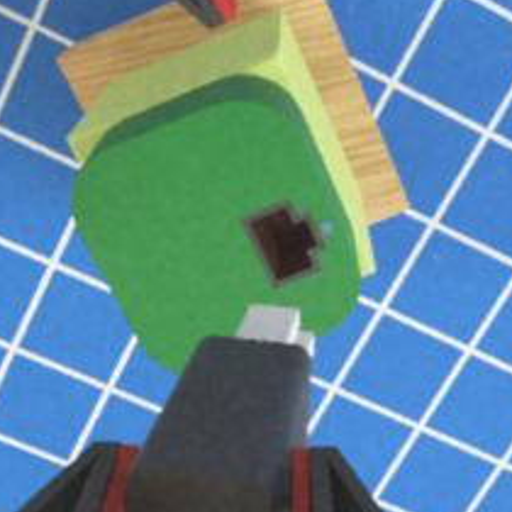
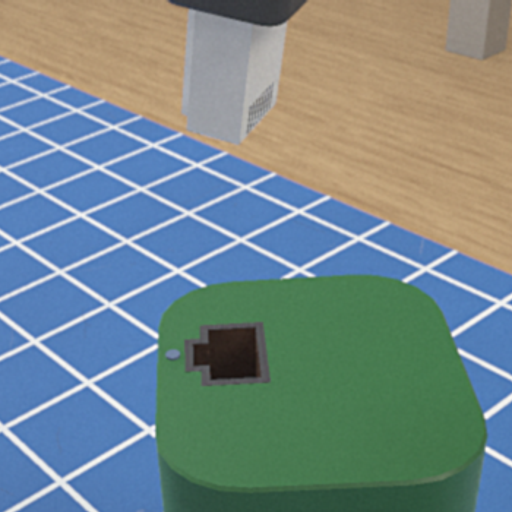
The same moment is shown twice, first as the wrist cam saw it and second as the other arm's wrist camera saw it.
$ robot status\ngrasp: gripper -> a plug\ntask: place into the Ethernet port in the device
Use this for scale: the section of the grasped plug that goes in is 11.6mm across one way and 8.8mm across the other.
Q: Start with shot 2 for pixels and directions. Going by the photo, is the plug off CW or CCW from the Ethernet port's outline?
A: It's off 25° CW.

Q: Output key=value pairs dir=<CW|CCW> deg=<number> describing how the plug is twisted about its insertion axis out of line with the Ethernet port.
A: dir=CW deg=25

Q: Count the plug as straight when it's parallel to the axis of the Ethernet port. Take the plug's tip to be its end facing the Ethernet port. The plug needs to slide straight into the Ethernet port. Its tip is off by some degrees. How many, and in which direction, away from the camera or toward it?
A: 5 degrees, away from the camera.

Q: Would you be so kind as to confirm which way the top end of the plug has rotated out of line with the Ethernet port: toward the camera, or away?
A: Toward

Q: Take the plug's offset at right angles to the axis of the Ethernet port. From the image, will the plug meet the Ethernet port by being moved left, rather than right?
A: Yes

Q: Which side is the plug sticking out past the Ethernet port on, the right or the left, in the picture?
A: right

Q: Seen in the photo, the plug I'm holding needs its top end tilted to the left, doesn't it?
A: Yes

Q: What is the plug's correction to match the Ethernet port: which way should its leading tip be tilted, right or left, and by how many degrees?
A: Right, 7 degrees

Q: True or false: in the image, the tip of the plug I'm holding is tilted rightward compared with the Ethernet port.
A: False
